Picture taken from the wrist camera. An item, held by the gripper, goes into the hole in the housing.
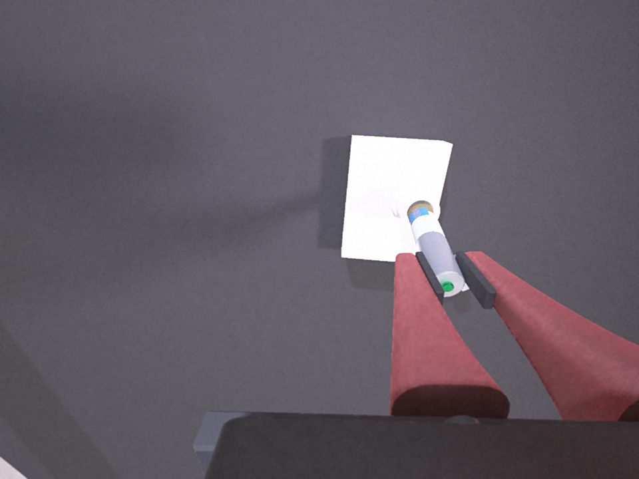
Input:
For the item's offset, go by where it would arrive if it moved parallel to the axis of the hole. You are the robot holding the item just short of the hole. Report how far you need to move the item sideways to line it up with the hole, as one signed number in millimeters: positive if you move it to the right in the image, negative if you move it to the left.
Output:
+2 mm
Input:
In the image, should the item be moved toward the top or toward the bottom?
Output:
Bottom
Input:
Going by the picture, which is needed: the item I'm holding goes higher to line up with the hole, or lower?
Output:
lower
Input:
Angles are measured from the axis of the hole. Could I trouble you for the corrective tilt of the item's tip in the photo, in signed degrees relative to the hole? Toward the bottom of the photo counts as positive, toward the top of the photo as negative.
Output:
+10°
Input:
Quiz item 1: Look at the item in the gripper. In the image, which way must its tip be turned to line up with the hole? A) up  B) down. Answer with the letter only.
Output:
B
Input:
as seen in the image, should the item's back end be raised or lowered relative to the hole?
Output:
it should be raised.
